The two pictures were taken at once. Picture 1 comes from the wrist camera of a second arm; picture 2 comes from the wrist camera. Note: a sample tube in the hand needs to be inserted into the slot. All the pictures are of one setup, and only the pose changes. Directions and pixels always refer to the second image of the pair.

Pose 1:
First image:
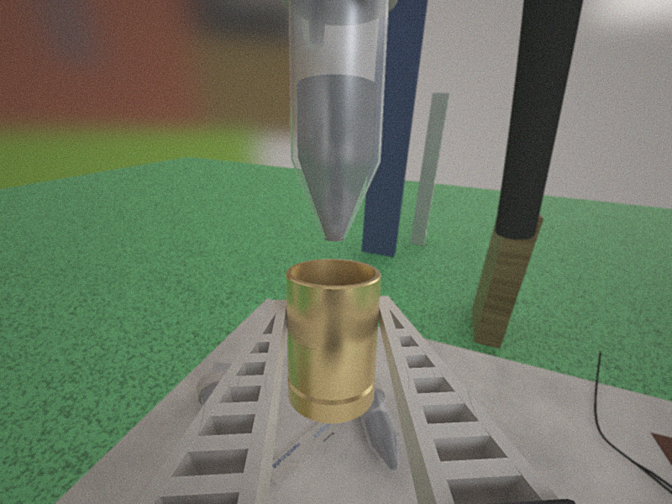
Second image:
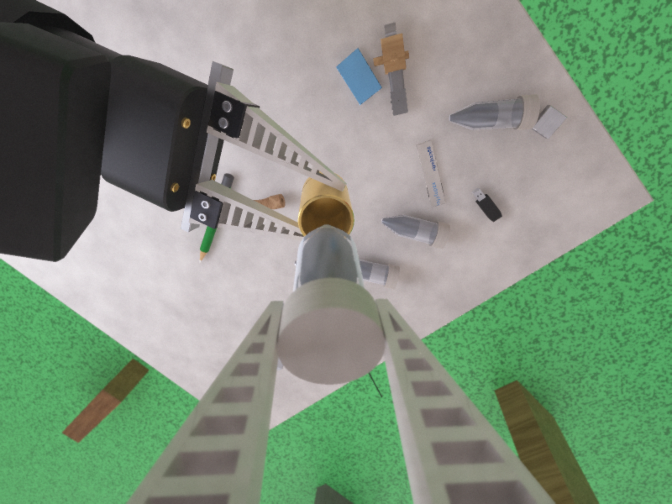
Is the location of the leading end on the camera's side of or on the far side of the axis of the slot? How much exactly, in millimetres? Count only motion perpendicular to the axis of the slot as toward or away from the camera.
0.0 mm
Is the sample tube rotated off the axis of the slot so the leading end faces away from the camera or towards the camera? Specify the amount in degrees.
0°
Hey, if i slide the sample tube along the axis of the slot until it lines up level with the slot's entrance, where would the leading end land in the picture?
[326, 221]
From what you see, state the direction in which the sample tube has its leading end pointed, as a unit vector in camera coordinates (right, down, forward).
[-0.04, -0.50, 0.86]

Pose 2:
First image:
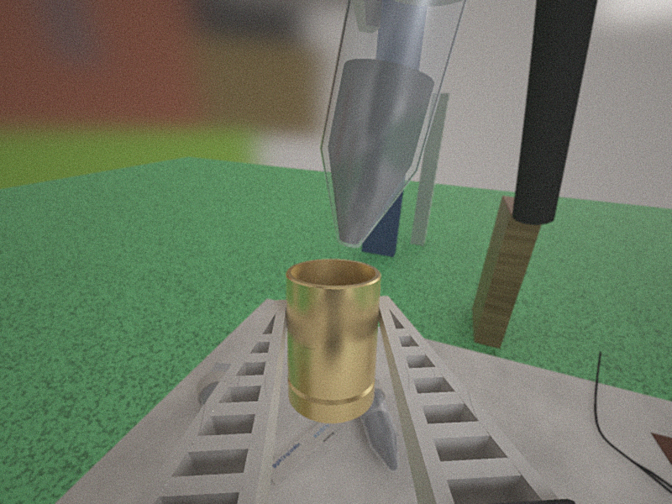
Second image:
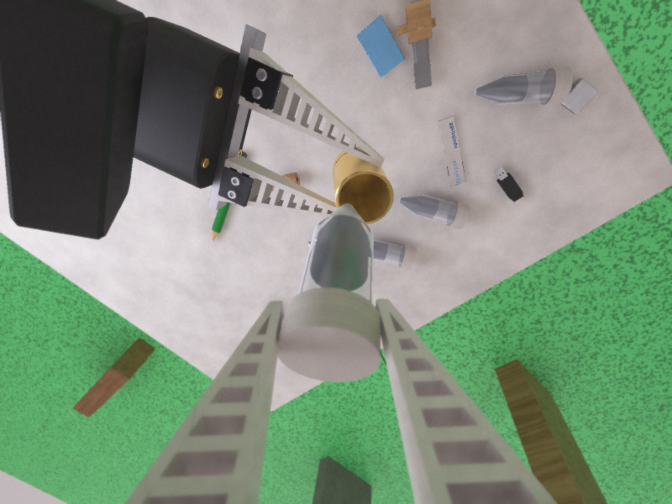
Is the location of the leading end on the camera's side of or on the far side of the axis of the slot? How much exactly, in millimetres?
camera's side, 2.3 mm
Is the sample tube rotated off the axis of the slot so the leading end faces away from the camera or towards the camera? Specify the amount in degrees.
towards, 6°
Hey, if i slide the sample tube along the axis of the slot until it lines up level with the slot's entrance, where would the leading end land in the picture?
[345, 199]
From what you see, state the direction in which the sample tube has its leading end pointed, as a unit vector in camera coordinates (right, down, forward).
[0.10, -0.67, 0.74]

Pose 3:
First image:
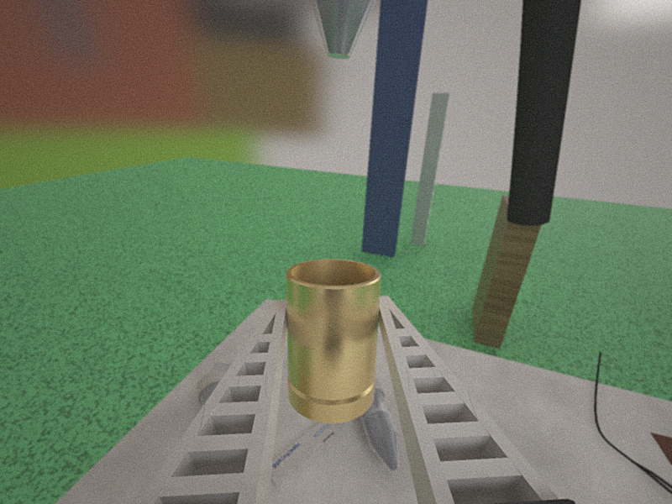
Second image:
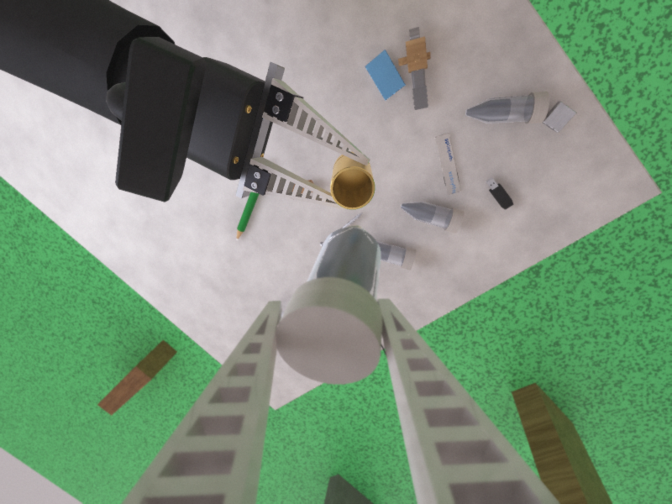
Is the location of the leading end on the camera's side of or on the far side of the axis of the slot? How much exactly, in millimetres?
far side, 1.1 mm
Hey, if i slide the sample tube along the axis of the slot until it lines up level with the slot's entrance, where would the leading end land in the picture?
[355, 190]
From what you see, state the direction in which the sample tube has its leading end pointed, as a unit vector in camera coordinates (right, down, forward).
[0.17, -0.49, 0.85]

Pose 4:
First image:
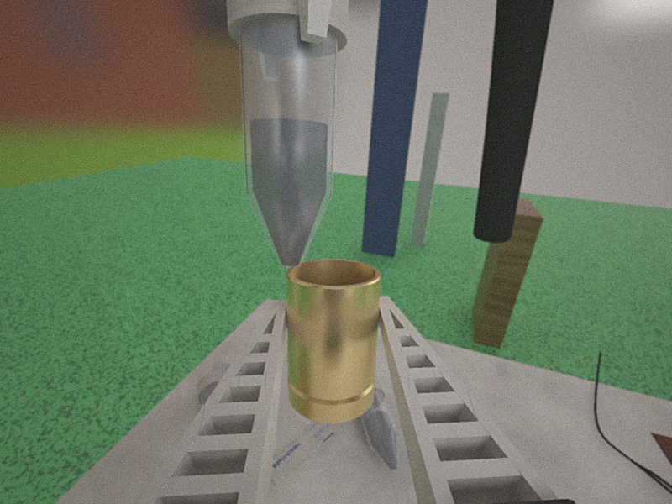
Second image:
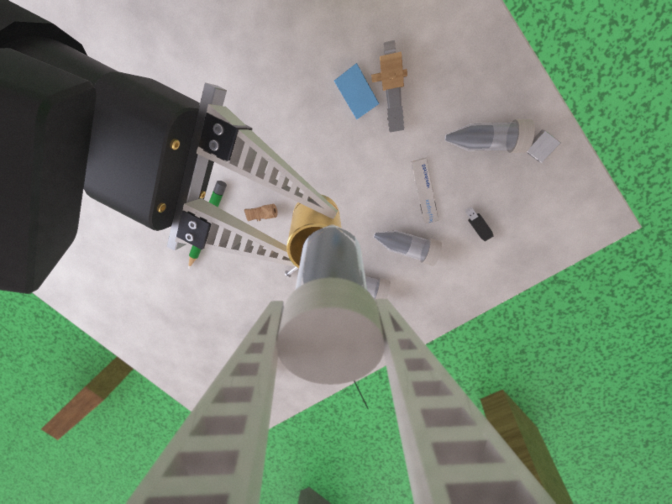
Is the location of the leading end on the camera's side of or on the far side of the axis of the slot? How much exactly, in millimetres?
camera's side, 11.0 mm
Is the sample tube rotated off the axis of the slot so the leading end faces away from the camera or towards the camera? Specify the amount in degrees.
0°
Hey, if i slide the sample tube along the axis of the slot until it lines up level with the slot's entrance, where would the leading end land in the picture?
[332, 229]
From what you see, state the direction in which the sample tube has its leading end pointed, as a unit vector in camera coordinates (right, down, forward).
[0.00, -0.50, 0.87]
